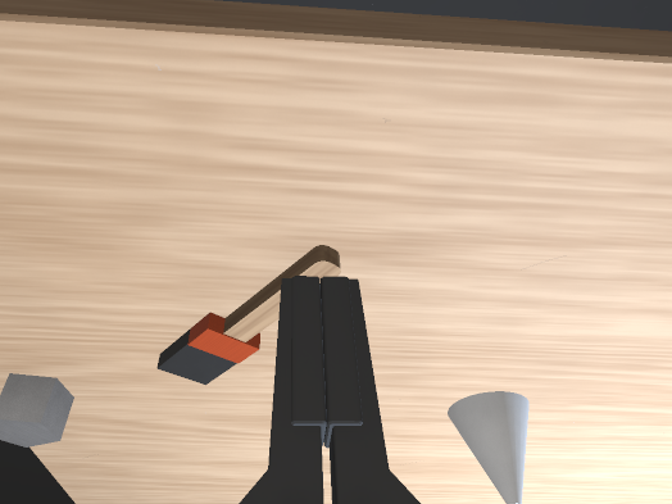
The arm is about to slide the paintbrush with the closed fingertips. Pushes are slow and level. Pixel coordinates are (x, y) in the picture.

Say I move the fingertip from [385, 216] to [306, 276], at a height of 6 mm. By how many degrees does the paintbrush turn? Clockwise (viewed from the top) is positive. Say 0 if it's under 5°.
0
